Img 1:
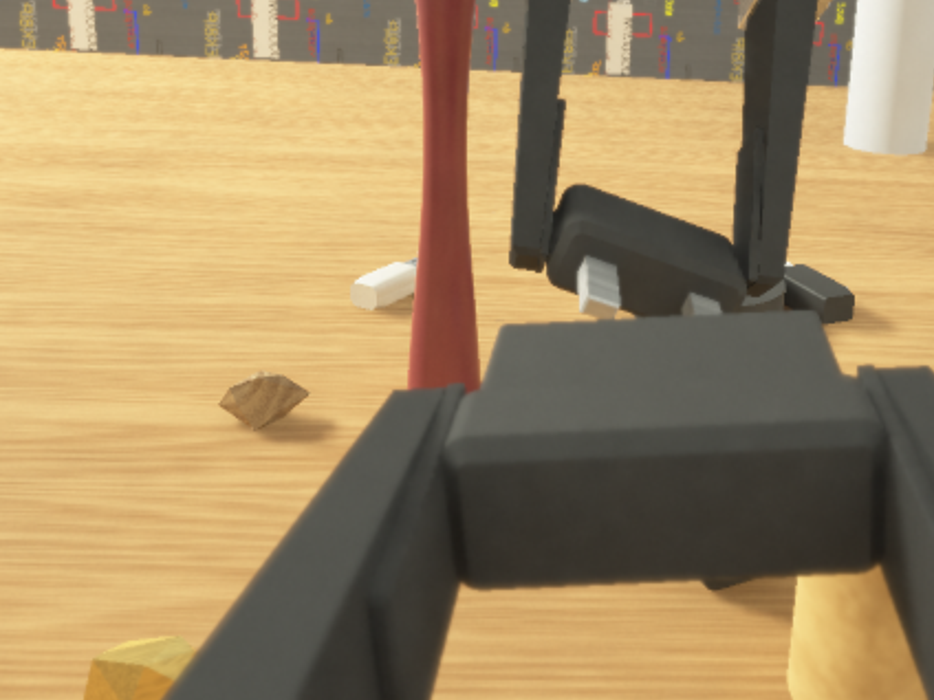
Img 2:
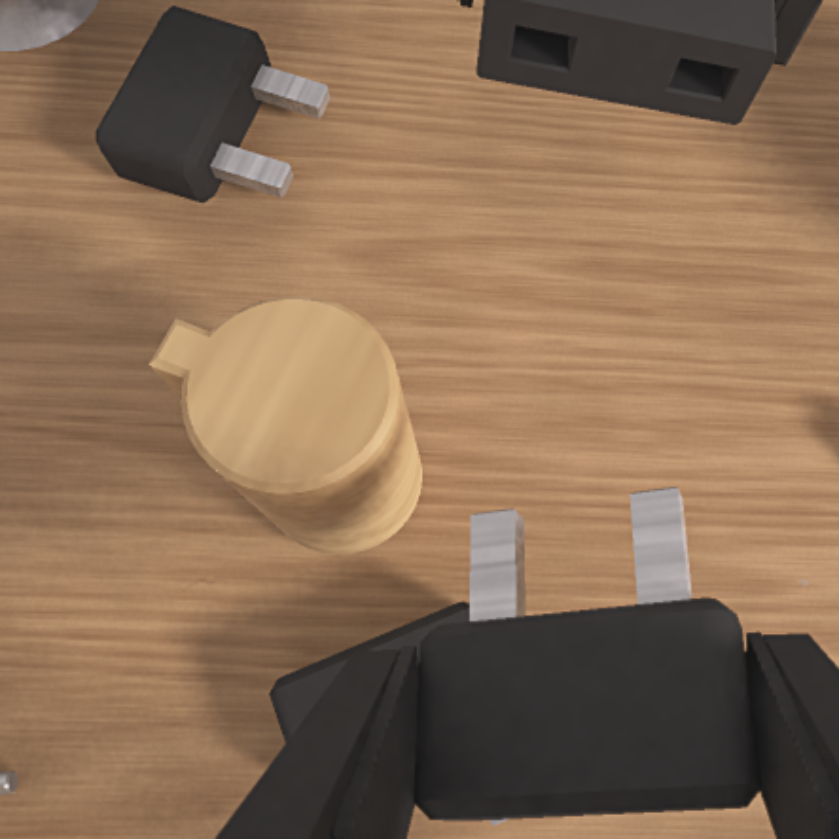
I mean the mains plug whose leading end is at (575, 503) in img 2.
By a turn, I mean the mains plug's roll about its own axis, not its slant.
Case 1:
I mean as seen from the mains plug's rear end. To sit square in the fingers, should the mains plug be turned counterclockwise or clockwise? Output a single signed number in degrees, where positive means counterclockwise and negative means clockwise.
-14
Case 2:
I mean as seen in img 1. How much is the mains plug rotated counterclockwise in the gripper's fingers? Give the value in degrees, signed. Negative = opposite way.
-14
